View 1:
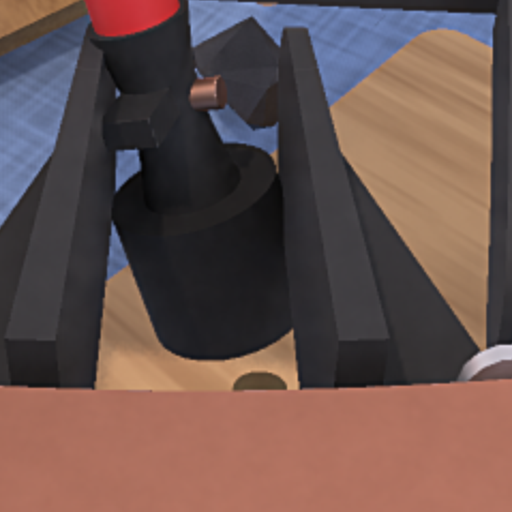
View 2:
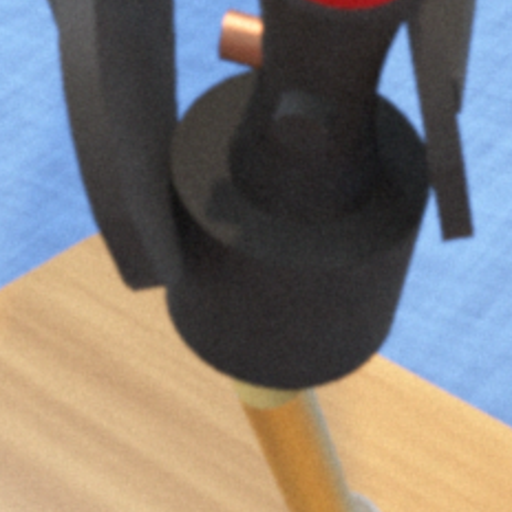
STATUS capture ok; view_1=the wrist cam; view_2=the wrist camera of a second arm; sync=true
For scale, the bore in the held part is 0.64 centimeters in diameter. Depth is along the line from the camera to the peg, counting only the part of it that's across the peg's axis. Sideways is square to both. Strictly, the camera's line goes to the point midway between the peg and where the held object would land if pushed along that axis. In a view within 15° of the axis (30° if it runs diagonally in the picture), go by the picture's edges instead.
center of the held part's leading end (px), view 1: (233, 310)
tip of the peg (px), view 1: (260, 388)
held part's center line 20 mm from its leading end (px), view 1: (179, 148)
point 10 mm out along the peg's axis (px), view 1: (263, 317)
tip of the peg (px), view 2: (269, 376)
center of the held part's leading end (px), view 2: (282, 293)
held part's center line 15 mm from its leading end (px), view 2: (303, 168)
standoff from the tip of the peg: 11 mm
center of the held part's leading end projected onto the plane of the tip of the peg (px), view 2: (308, 368)
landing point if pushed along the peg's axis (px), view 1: (231, 389)
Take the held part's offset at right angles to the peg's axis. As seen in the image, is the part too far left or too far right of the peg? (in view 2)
Too far right
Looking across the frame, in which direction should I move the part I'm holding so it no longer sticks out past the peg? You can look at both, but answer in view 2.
To the left.
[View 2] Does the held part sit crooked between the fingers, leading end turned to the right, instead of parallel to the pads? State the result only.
no
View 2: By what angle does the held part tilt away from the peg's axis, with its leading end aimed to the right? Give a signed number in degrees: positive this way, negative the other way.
-15.1
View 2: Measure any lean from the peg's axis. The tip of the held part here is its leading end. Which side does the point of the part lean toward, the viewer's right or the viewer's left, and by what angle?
The viewer's left, 15.1°
